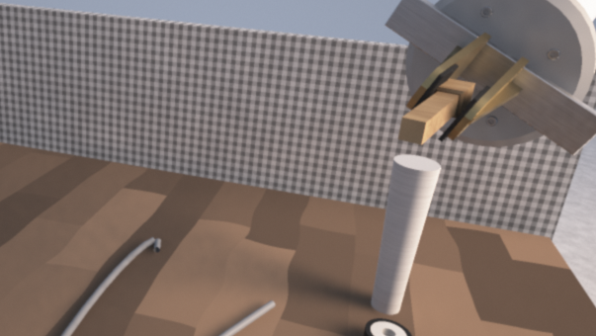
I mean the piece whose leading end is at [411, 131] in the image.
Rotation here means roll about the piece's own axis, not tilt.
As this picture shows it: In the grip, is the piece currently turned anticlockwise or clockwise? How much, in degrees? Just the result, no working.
Anticlockwise, 25.9 degrees
